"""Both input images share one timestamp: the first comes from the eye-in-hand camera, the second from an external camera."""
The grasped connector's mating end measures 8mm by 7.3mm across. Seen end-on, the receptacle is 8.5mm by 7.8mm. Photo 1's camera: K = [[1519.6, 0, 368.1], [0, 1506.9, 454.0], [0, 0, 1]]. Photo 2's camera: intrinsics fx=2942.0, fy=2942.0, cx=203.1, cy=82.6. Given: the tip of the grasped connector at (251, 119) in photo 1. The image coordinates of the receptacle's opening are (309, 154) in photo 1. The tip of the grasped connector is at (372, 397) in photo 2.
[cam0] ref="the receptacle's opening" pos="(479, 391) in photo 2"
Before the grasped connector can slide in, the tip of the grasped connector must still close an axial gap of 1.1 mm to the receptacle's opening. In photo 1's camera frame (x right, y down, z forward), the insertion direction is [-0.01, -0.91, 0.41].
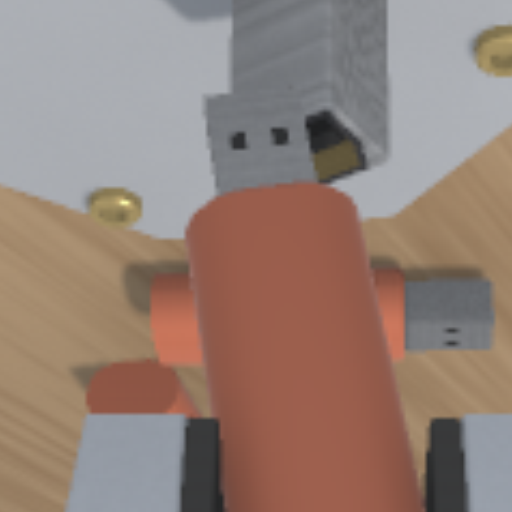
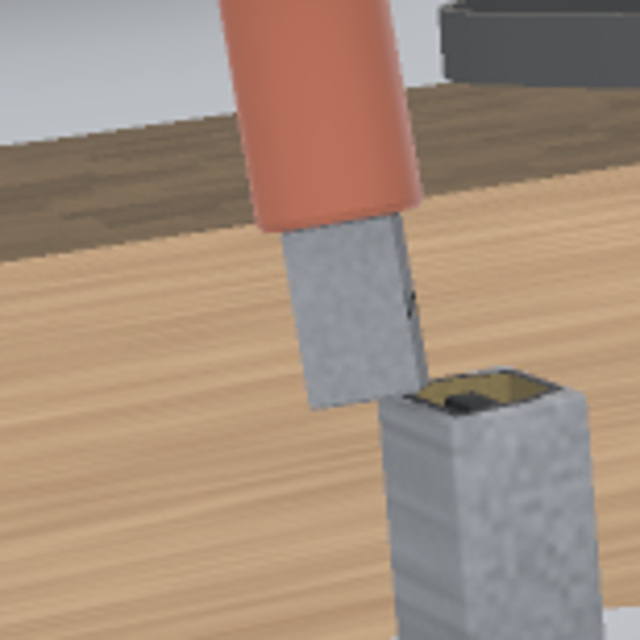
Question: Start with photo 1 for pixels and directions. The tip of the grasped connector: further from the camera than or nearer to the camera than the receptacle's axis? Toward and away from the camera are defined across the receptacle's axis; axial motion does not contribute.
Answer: nearer

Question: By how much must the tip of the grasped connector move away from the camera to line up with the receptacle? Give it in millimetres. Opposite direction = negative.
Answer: 7

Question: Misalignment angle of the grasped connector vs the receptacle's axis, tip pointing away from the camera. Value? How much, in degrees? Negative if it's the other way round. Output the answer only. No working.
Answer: 7

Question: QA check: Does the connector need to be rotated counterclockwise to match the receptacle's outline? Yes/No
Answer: Yes

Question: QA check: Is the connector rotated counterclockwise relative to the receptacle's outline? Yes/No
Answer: No

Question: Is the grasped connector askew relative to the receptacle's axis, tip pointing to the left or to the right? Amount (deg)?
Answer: left, 9 degrees

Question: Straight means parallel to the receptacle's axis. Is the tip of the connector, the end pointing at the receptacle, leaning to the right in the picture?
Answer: No
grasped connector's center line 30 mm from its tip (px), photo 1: (305, 405)
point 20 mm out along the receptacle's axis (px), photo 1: (307, 346)
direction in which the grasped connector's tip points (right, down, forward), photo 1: [-0.18, -0.85, 0.50]
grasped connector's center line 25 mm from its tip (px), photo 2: (309, 30)
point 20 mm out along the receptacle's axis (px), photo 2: (456, 102)
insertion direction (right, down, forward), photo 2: [0.09, 0.99, 0.13]
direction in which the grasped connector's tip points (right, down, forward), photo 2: [0.17, 0.98, -0.05]
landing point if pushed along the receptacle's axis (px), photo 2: (373, 413)
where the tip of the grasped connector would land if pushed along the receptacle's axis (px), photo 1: (252, 108)
